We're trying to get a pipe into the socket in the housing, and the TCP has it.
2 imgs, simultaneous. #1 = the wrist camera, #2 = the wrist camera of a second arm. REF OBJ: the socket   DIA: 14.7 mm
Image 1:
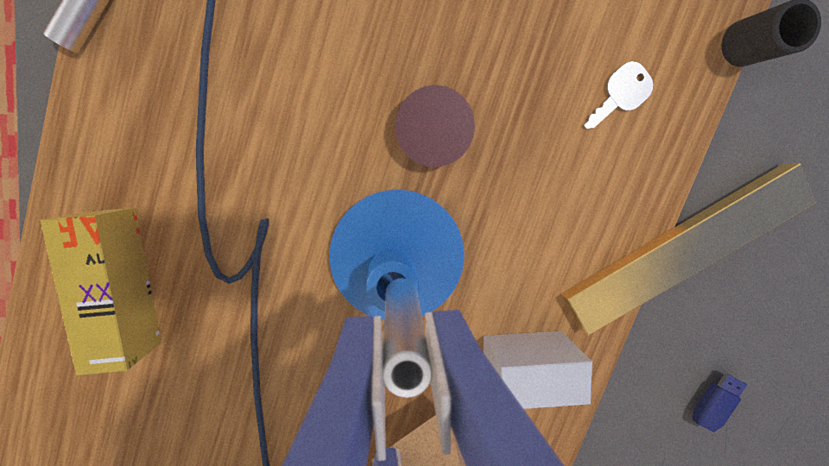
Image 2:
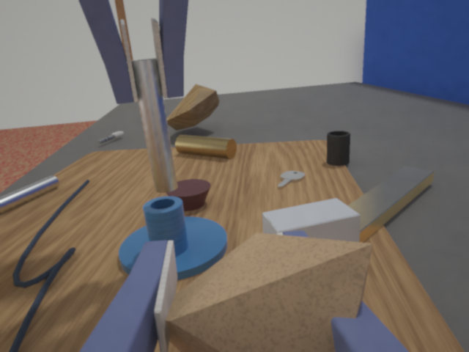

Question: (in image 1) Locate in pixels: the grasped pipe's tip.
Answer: (401, 293)
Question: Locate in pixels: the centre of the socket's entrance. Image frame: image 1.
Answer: (392, 287)
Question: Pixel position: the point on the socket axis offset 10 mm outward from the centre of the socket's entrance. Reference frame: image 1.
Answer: (393, 294)
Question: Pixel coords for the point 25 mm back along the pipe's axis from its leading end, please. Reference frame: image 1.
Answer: (402, 313)
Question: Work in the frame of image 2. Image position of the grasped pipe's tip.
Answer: (166, 188)
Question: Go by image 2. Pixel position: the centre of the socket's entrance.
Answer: (162, 203)
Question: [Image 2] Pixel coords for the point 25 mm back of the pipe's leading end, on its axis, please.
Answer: (159, 148)
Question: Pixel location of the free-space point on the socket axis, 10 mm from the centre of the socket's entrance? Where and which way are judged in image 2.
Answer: (160, 188)
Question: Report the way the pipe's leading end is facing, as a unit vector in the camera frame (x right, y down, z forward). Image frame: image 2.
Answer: [0.09, 0.93, 0.35]
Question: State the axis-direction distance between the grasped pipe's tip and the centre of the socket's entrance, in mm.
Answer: 10
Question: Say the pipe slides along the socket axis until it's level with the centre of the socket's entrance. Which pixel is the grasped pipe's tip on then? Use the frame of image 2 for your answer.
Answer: (168, 202)
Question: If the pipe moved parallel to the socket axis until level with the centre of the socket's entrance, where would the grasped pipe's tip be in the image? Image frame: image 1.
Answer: (400, 287)
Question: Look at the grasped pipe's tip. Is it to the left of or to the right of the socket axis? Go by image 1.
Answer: Right
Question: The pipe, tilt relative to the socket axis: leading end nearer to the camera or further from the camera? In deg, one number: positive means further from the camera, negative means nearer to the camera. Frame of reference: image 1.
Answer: 0
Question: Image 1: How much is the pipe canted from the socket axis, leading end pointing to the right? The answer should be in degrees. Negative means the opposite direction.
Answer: 1
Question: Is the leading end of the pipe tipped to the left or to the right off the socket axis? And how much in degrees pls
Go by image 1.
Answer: 1° right
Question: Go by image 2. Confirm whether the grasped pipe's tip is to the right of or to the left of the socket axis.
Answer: Right
